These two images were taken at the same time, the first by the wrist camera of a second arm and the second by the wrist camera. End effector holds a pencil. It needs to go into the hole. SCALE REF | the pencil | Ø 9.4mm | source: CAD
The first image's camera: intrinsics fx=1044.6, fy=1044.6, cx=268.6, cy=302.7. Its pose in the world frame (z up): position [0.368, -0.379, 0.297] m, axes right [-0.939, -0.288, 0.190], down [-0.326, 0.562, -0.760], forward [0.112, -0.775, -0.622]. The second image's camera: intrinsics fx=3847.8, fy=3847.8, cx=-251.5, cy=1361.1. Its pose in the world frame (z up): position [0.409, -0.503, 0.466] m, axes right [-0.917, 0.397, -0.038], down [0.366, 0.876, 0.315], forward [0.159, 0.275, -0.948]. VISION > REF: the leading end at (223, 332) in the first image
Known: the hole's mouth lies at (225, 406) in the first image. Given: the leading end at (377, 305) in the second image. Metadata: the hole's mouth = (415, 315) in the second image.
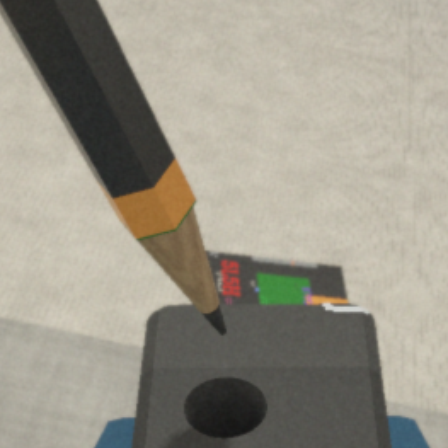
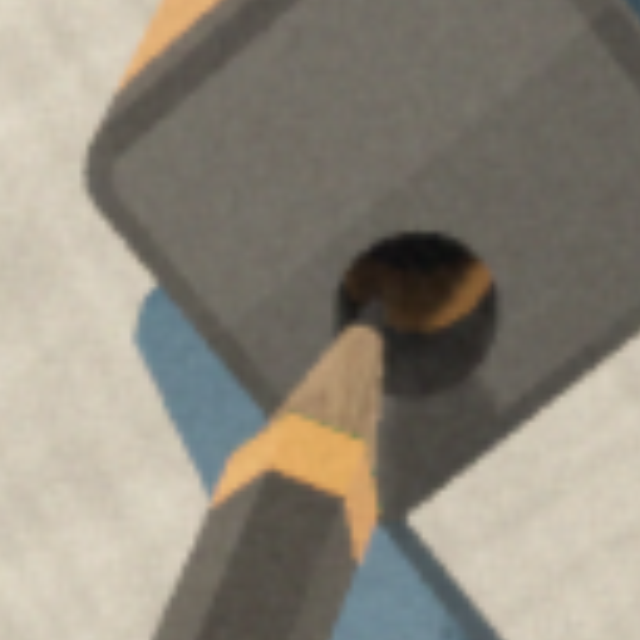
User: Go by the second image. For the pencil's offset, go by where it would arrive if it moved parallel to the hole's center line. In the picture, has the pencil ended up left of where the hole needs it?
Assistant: Yes

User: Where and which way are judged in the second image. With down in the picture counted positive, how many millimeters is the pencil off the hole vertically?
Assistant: -3 mm

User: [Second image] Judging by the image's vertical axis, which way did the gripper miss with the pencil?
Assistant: Up

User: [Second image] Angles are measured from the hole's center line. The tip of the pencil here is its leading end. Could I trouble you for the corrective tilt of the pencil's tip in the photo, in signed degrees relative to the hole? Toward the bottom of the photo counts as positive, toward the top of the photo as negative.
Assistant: +16.5°

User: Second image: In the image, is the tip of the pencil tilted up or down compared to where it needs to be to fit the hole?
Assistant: up

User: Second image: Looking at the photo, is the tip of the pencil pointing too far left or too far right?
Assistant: It's pointing too far right.

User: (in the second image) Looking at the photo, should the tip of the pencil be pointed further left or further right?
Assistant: It should be pointed further left.
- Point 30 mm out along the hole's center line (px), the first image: (218, 223)
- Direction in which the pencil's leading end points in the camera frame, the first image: [0.30, 0.64, 0.70]
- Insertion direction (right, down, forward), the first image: [0.00, 0.75, 0.66]
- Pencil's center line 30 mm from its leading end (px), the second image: (278, 550)
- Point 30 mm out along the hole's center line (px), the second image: (410, 420)
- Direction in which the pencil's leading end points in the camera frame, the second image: [0.31, -0.66, 0.68]
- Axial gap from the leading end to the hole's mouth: 10 mm
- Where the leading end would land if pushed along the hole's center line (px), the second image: (380, 274)
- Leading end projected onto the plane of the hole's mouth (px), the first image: (225, 387)
